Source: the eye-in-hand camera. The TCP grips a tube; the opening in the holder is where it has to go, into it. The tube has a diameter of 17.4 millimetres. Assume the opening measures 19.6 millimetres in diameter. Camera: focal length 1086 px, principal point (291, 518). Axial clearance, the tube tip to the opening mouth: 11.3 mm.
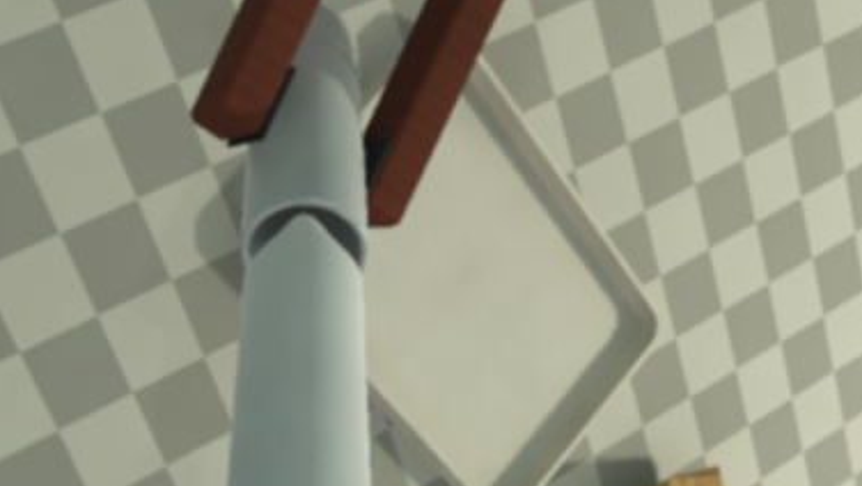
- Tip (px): (303, 226)
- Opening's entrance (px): (304, 254)
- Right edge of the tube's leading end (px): (317, 226)
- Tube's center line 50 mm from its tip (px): (299, 453)
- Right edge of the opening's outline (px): (361, 254)
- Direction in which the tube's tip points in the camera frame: [0.02, -0.75, 0.67]
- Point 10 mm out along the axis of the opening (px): (304, 291)
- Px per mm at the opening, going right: 5.8
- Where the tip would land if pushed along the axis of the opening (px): (303, 185)

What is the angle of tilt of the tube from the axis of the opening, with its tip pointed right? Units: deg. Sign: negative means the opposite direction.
1

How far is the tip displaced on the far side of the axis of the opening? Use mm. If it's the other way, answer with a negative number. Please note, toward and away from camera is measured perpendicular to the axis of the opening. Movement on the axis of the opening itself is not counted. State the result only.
-13
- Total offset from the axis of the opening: 13 mm
